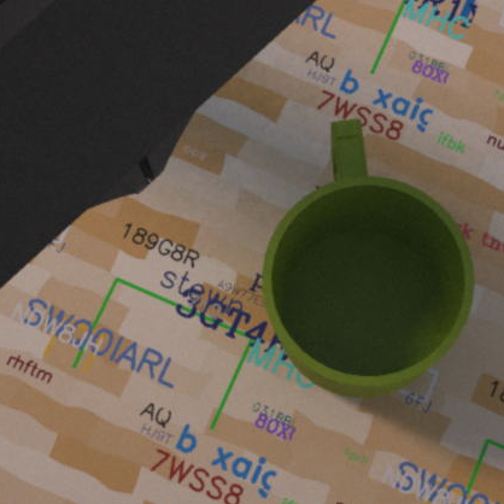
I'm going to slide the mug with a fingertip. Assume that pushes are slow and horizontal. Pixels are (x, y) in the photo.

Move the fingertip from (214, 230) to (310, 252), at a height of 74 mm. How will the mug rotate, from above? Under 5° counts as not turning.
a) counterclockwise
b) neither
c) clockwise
b

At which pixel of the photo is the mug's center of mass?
(362, 284)
